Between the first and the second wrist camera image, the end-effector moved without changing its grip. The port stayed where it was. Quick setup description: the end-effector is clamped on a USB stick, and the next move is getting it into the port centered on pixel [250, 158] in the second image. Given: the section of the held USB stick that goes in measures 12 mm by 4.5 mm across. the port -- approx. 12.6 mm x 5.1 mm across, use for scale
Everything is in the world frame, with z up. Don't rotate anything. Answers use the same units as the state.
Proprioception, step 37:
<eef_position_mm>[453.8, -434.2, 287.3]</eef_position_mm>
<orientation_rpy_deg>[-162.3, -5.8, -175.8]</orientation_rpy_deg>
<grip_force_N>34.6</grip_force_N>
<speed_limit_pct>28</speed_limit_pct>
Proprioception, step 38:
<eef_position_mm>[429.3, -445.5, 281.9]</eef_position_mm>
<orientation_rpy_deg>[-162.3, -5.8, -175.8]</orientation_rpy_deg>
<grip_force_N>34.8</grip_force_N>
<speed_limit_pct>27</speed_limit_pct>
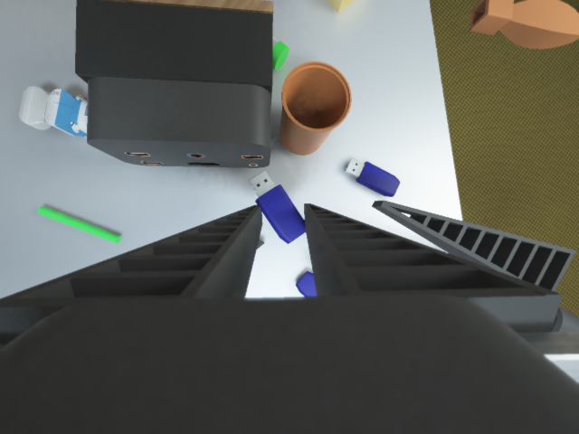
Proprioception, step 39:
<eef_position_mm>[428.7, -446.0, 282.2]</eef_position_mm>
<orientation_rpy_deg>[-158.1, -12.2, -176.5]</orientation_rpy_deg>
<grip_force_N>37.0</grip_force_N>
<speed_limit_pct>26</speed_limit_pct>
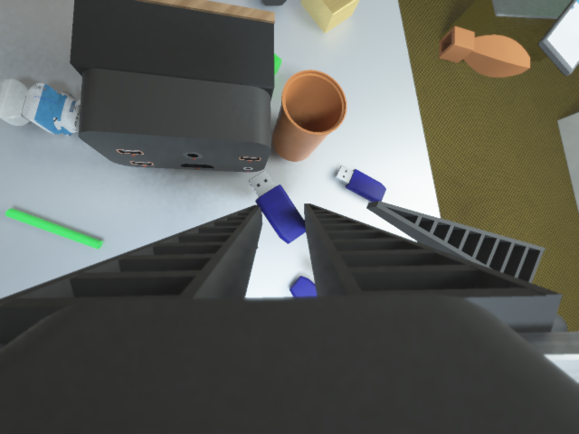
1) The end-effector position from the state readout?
[428.7, -446.0, 282.2]
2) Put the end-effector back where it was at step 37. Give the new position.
[453.8, -434.2, 287.3]
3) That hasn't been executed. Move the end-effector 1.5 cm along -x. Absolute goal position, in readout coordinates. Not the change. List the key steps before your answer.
Now at [428.7, -446.0, 282.2]
Move by [-15.0, 0.0, 0.0]
x: 428.7 - 15.0 = 413.7
y: -446.0 + 0.0 = -446.0
z: 282.2 + 0.0 = 282.2
Answer: [413.7, -446.0, 282.2]
